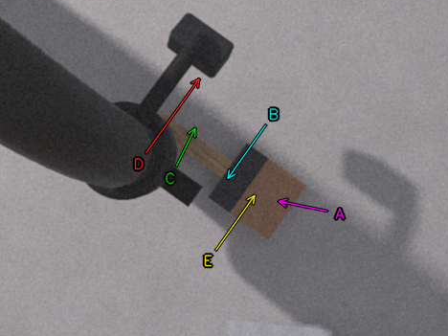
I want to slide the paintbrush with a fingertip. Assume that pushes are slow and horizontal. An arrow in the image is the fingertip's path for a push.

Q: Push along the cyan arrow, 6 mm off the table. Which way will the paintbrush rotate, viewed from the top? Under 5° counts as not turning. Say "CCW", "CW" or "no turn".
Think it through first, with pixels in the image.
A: The push goes from (265, 125) to (227, 178).
In the image, it goes mostly down.
The center of mass is at (232, 173).
The push's line passes through the center of mass.
Pushing down, through the center of mass, slides it with almost no turn.
Answer: no turn
